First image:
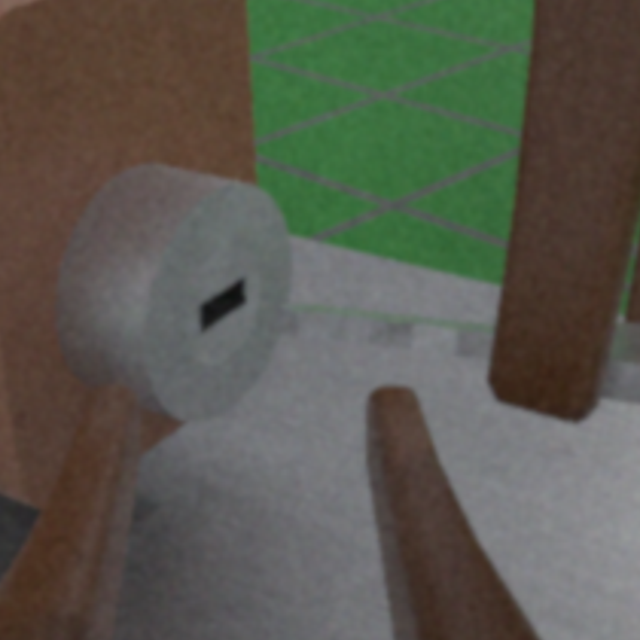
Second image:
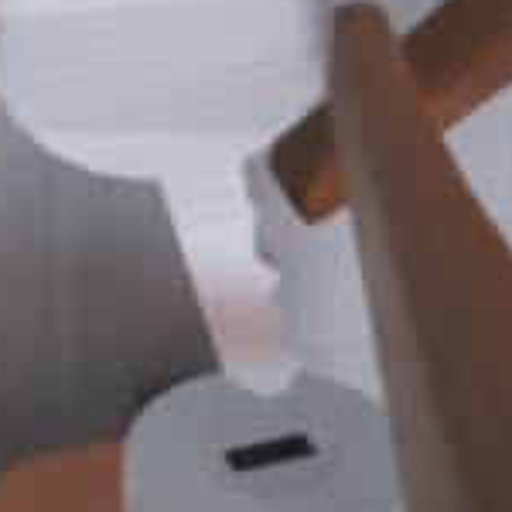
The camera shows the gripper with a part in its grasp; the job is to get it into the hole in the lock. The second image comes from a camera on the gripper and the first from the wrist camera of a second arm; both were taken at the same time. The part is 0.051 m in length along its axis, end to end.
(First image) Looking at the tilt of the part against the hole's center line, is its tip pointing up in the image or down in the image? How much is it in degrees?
8° down
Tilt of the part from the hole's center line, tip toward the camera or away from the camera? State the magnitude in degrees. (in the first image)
14° toward
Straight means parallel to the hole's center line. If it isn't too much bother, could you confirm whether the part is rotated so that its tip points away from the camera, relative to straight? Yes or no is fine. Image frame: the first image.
No
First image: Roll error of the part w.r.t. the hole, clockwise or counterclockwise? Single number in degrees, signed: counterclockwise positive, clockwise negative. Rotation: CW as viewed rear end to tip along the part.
-20
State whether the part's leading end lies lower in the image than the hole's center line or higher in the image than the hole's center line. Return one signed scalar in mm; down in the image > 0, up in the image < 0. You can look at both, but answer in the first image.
0
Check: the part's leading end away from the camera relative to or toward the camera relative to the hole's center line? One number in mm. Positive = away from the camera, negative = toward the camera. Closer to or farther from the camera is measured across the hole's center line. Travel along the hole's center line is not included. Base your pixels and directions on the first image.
0
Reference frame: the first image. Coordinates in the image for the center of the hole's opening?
(222, 304)
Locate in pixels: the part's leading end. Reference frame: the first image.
(281, 317)
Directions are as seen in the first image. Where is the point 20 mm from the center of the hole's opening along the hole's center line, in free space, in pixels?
(386, 349)
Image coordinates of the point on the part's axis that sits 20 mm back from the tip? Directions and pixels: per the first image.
(474, 340)
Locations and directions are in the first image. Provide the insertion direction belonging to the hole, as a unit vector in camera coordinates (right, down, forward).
[-0.81, -0.23, 0.54]
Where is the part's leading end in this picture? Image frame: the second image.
(273, 383)
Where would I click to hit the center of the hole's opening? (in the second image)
(270, 453)
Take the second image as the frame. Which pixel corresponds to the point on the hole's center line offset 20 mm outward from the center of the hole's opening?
(275, 256)
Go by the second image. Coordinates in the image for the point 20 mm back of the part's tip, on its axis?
(214, 199)
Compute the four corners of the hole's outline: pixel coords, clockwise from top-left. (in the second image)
(221, 451), (304, 432), (319, 454), (235, 474)
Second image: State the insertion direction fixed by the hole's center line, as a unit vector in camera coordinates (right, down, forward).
[0.00, 0.94, 0.35]
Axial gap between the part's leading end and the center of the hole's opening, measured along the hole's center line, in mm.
7 mm
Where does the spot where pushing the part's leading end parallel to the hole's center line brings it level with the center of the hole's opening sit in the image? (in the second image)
(271, 455)
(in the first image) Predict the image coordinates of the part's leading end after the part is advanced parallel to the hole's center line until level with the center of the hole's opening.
(222, 301)
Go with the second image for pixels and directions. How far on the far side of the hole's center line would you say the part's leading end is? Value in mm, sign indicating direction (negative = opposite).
0
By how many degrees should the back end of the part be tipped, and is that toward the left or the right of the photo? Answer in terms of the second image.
15°, toward the right.
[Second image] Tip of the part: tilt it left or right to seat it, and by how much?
Left by 15°
